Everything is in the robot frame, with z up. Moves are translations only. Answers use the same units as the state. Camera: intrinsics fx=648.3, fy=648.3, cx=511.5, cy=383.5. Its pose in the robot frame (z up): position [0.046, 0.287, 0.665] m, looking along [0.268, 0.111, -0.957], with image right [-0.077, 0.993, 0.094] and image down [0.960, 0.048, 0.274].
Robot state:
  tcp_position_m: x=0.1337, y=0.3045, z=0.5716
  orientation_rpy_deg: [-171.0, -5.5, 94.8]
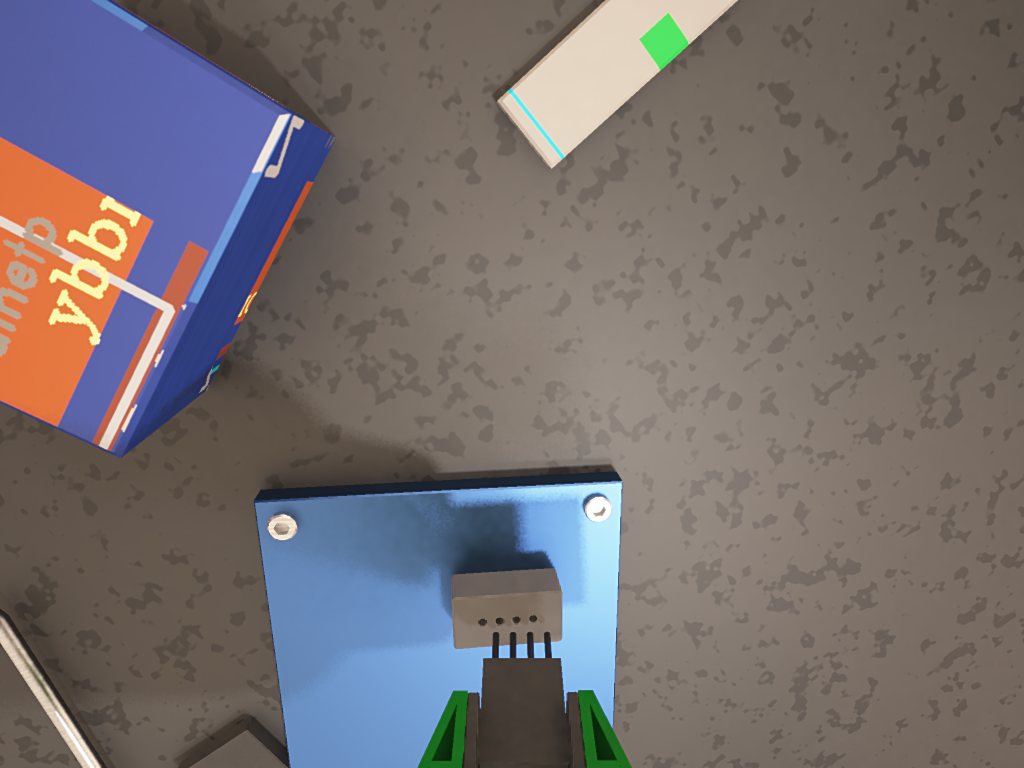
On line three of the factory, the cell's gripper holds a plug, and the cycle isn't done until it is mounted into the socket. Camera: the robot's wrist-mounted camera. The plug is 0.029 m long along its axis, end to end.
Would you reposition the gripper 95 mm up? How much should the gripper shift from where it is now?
x=0.0000, y=0.0000, z=0.0950
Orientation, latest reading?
[-171.0, -5.5, 94.8]
